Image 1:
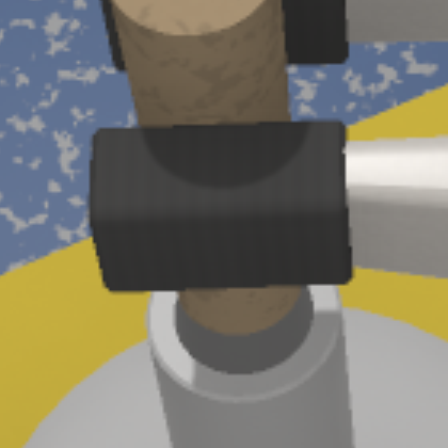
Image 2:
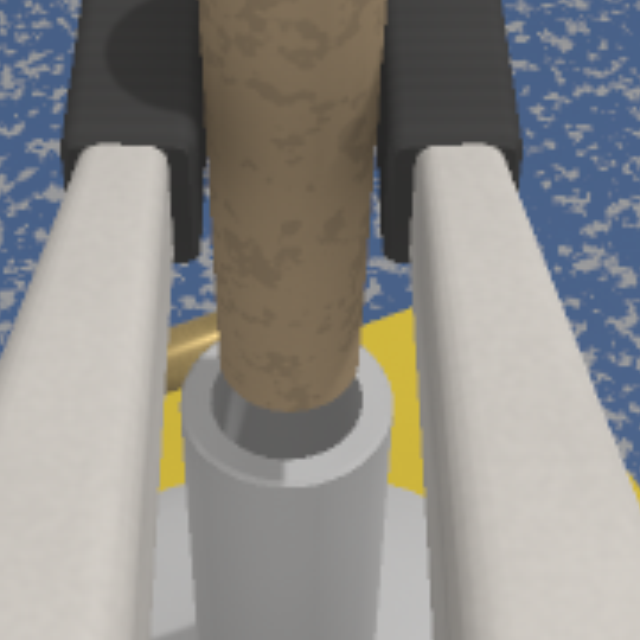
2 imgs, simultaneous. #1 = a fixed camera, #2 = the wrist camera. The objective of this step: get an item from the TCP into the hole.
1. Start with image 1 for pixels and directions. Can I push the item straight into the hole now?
Yes. It's lined up and straight, so slide it straight in.
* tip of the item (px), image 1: (239, 279)
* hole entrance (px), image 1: (243, 312)
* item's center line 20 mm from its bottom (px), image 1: (220, 153)
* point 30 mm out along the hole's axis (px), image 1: (215, 126)
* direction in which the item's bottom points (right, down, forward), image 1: [0.01, 0.58, 0.82]
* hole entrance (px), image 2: (286, 398)
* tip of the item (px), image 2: (289, 357)
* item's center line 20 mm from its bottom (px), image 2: (290, 182)
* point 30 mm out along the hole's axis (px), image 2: (287, 137)
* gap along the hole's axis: 5.5 mm
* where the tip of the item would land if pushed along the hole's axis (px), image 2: (289, 399)
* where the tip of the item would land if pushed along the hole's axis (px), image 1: (244, 310)
